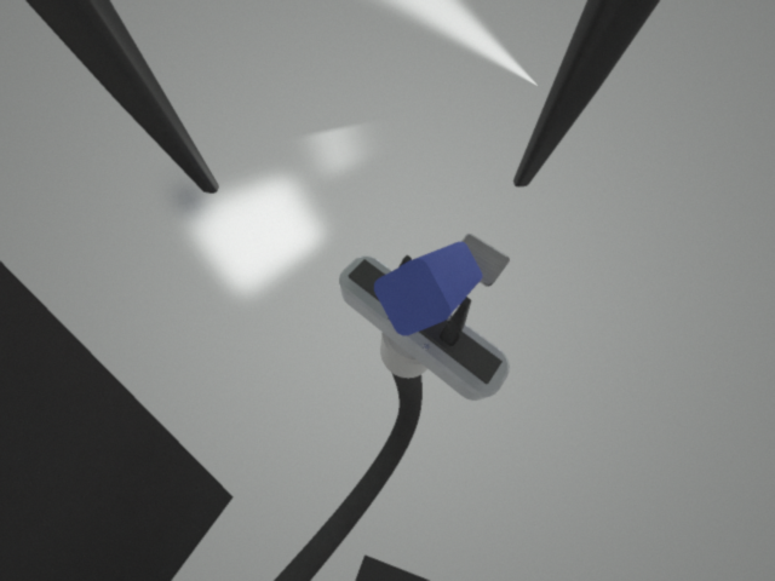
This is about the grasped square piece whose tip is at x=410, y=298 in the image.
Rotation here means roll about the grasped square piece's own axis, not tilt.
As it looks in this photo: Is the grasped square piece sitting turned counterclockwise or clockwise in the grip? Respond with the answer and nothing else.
clockwise
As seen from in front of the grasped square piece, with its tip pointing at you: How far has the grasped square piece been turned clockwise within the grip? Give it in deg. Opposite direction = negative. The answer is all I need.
28.2
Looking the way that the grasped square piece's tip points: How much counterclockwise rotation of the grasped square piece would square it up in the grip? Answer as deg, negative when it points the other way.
-28.2
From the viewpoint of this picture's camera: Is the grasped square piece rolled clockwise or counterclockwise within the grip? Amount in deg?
clockwise, 28.2°
